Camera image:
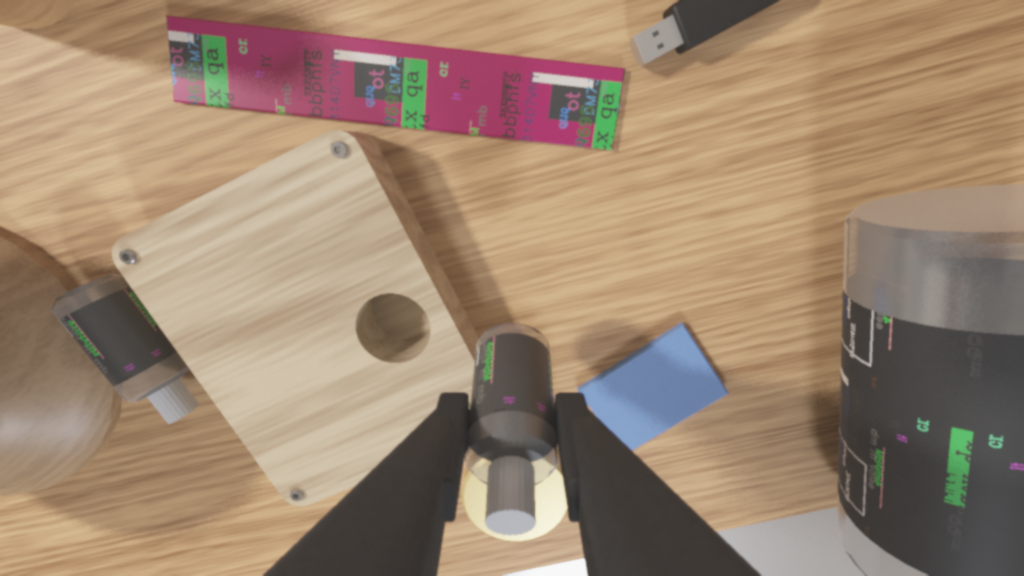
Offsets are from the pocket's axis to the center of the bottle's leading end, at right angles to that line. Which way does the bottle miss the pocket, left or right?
right

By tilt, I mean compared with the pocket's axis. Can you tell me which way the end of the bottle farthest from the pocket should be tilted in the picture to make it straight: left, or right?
Left

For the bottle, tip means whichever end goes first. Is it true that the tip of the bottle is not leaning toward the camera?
No

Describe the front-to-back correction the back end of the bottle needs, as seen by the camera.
Leaning toward the camera

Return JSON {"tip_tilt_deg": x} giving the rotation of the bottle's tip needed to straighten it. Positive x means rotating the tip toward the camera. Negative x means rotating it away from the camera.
{"tip_tilt_deg": -19.9}
